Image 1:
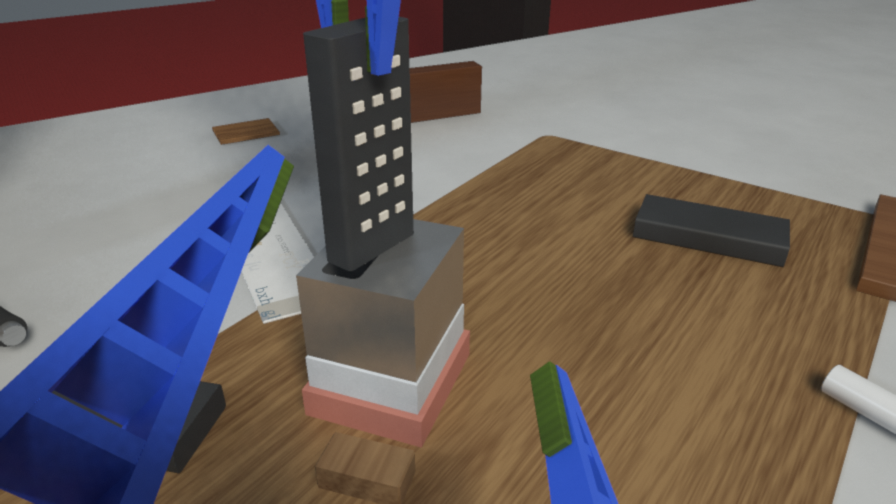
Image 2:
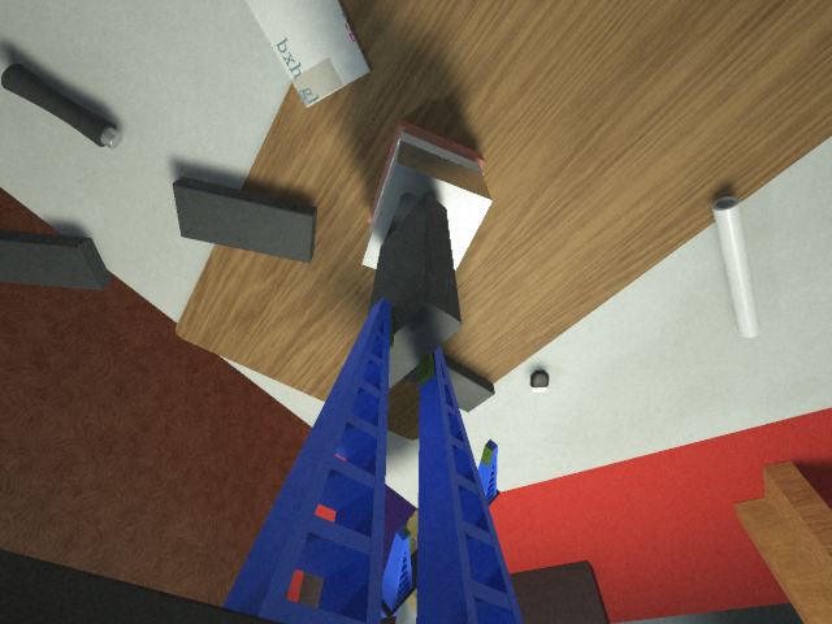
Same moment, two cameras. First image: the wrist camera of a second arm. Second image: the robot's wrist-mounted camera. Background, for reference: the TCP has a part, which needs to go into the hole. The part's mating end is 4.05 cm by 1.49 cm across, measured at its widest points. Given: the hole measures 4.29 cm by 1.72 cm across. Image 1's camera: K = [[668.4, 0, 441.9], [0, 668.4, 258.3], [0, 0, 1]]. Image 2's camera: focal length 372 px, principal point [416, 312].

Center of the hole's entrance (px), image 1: [361, 250]
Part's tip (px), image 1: [371, 246]
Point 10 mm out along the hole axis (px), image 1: [360, 229]
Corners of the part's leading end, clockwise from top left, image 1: [324, 260], [390, 223], [415, 233], [350, 272]
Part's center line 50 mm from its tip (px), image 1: [364, 134]
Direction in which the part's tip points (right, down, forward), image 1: [0.00, 0.85, 0.52]
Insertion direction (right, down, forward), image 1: [0.00, 0.85, 0.53]
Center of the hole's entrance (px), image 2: [404, 233]
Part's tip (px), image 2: [412, 230]
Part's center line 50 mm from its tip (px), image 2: [409, 282]
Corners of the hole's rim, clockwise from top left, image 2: [403, 190], [435, 203], [405, 270], [377, 261]
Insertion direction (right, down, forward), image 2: [0.01, -0.62, 0.78]
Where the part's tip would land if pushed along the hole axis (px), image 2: [412, 229]
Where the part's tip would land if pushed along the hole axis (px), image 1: [371, 247]
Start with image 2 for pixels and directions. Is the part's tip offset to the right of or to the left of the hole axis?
Right
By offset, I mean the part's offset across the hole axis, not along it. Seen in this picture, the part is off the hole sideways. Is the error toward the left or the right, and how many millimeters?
Toward the right, 4 mm
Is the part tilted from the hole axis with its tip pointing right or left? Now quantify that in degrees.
0°
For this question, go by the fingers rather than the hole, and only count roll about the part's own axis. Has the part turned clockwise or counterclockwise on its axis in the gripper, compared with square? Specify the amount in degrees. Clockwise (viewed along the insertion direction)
Counterclockwise, 5°
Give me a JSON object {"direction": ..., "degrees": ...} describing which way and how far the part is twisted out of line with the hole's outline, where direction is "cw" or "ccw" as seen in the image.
{"direction": "cw", "degrees": 18}
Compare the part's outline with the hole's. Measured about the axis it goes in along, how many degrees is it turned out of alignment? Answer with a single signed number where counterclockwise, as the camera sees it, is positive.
-18 degrees
